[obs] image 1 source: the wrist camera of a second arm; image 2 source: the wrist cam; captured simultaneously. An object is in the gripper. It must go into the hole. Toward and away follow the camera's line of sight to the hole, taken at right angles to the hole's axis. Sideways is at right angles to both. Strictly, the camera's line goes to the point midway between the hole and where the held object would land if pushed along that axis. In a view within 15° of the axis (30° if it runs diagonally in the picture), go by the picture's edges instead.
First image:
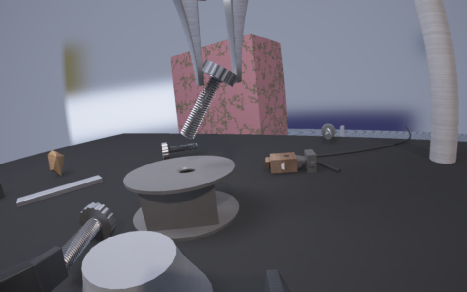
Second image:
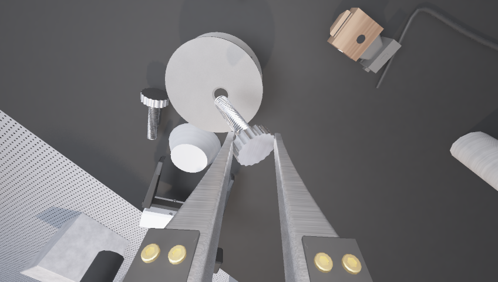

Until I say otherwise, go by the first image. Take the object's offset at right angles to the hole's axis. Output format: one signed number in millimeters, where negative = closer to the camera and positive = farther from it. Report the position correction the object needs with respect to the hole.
-6

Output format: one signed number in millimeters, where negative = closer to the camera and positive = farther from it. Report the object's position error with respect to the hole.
6

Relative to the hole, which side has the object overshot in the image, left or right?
Right

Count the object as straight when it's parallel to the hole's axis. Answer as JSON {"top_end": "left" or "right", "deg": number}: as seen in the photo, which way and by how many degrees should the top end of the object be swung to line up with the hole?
{"top_end": "left", "deg": 33}

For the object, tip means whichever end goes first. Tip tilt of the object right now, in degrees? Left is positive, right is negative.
+33°
